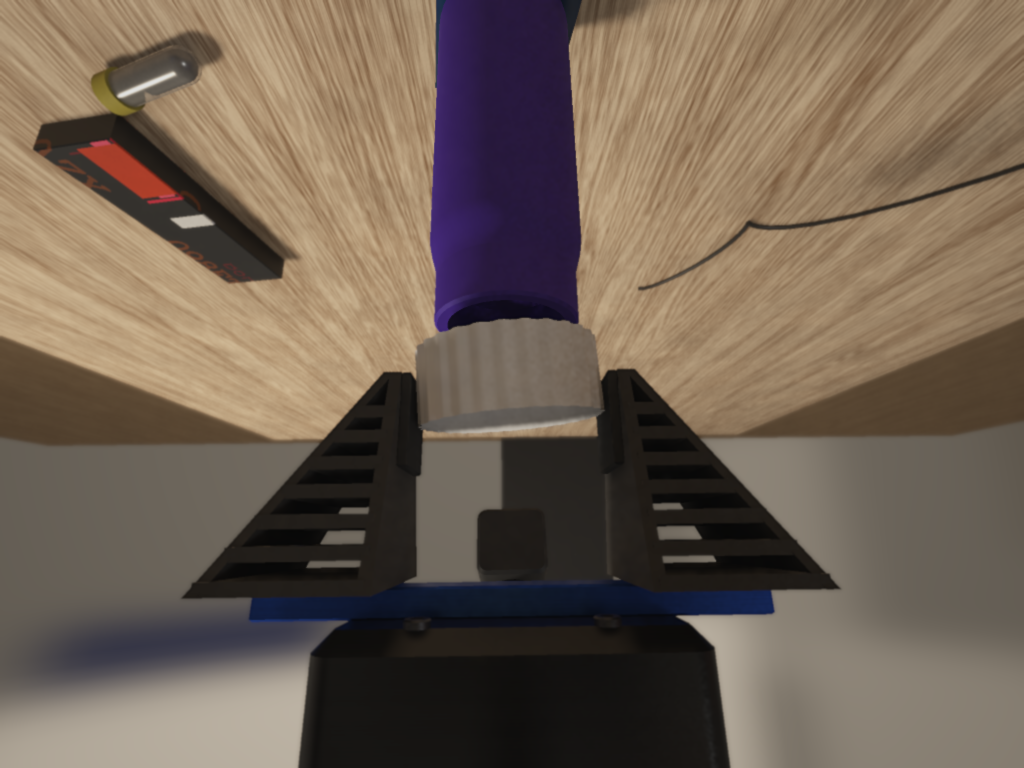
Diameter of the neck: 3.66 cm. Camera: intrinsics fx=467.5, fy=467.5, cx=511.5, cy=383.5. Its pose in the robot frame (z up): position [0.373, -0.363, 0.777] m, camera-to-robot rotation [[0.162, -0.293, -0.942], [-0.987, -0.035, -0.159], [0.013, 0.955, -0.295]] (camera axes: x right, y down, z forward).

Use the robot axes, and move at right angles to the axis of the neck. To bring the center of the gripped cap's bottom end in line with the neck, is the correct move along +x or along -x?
-x
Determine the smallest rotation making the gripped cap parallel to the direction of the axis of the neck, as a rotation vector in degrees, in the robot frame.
[-5, 5, 0]
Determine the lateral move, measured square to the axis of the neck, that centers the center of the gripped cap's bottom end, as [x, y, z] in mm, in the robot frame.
[-3.1, -0.9, 0.0]
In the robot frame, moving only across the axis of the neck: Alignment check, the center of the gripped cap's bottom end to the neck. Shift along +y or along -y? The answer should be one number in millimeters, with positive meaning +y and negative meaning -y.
-1
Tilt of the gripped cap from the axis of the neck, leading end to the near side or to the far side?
Near side
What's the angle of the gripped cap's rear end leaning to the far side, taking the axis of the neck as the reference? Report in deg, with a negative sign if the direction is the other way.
6
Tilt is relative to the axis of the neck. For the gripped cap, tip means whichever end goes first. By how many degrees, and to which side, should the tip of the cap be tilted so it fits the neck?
4° to the right
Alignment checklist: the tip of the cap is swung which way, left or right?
left
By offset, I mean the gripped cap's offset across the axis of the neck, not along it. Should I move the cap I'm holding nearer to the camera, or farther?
I should move it farther.
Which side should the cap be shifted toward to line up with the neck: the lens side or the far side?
the far side
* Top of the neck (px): [506, 327]
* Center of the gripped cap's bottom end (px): [505, 348]
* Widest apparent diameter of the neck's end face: 139 px
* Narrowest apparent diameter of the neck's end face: 58 px
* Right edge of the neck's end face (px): [575, 326]
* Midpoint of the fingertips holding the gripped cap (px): [509, 381]
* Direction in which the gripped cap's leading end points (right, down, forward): [-0.09, -0.98, 0.20]
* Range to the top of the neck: 12.0 cm
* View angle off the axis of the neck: 66°
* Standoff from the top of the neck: 7 mm
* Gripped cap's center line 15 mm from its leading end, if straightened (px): [506, 408]
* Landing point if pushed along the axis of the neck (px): [505, 322]
